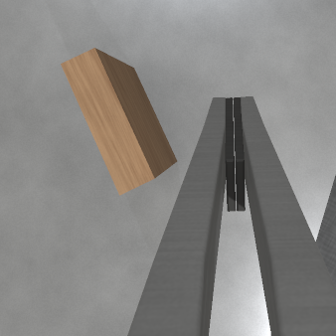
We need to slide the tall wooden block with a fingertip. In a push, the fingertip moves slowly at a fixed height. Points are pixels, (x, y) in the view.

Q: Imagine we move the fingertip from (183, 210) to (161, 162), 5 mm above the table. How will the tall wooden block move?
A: It slides along with almost no turn.
